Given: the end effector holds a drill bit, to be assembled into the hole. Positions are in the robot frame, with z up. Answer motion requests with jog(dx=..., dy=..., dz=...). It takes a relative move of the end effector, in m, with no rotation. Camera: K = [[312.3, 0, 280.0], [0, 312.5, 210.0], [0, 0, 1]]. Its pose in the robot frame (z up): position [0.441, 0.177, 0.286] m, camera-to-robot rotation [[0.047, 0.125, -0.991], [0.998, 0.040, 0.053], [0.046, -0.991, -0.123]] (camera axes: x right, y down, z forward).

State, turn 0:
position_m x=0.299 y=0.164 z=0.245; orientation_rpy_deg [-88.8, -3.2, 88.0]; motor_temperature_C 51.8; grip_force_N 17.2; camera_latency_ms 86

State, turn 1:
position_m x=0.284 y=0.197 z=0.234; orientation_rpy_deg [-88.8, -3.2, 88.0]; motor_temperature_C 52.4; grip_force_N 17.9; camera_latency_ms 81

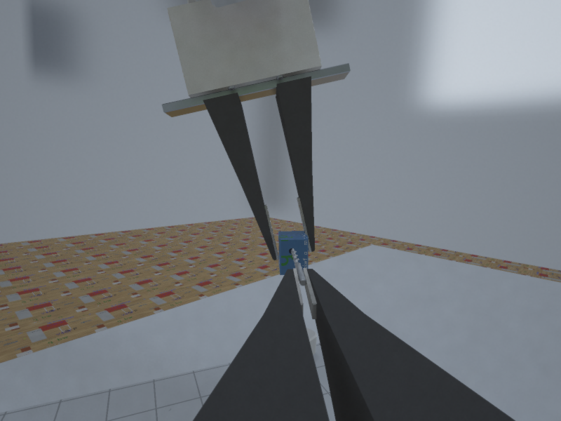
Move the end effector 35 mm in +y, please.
jog(dx=0.000, dy=0.035, dz=0.000)
